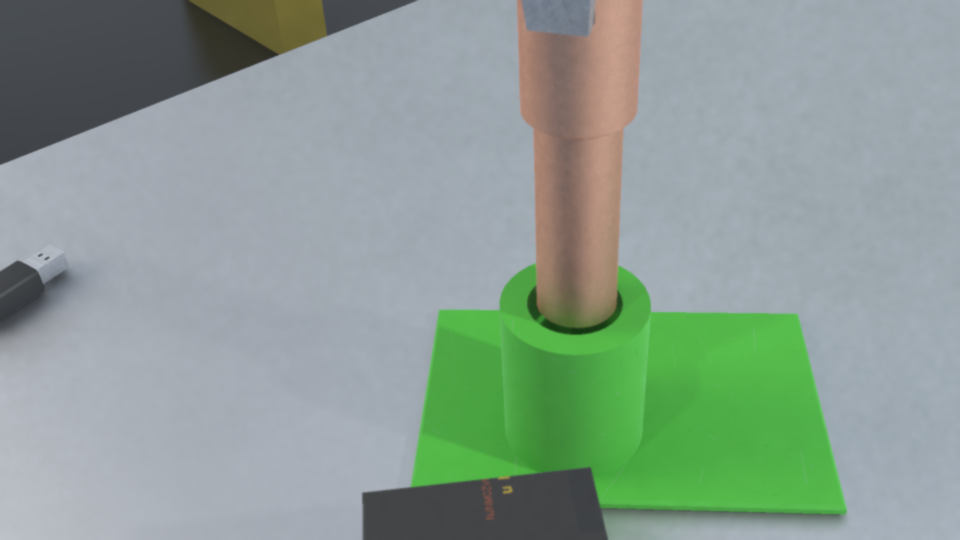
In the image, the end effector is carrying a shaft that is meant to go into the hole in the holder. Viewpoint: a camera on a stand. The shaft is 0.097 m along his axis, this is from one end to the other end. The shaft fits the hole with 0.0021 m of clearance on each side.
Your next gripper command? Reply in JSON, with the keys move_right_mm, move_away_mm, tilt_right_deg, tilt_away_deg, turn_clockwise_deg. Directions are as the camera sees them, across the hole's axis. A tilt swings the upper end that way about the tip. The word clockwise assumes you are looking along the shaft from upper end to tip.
{"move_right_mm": -0.5, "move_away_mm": 1.0, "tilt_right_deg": 0, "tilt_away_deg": 0, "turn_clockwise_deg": 0}
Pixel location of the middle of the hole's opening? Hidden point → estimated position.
(574, 302)
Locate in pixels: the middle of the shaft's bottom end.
(576, 301)
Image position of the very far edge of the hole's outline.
(575, 272)
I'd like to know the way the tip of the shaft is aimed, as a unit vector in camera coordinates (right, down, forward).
[0.04, 0.79, 0.62]
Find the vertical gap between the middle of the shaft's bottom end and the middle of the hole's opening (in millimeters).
1.4 mm
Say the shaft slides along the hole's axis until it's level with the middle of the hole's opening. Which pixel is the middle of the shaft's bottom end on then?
(576, 305)
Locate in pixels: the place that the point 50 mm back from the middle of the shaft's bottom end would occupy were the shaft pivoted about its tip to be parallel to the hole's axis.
(578, 128)
